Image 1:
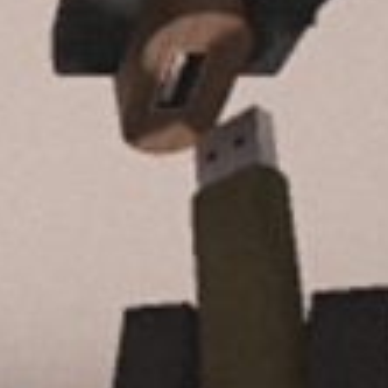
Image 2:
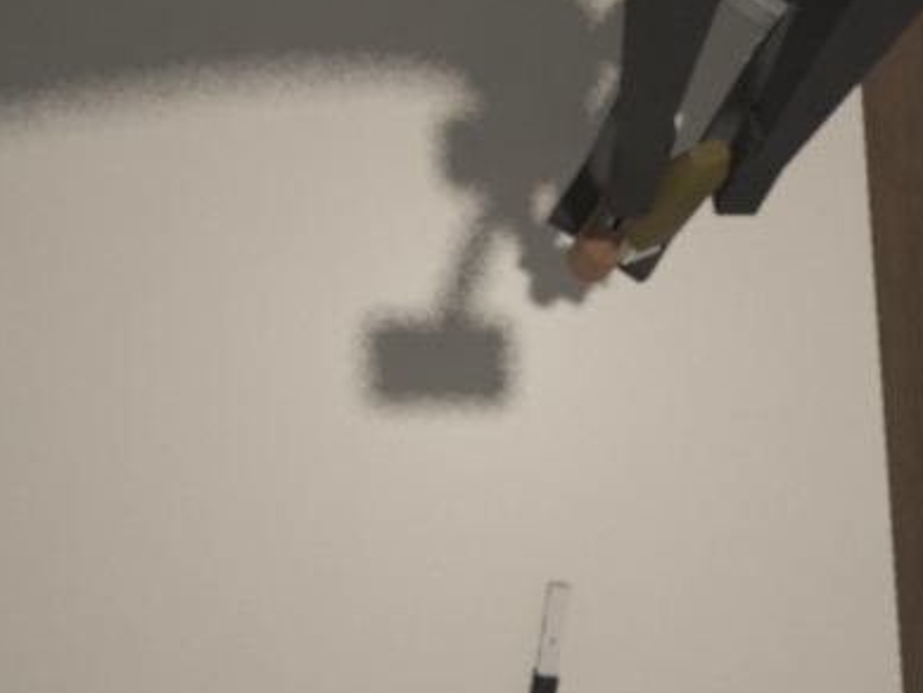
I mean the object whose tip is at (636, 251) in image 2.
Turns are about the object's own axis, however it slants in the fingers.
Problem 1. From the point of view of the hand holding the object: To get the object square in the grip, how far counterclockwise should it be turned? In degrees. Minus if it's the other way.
-23
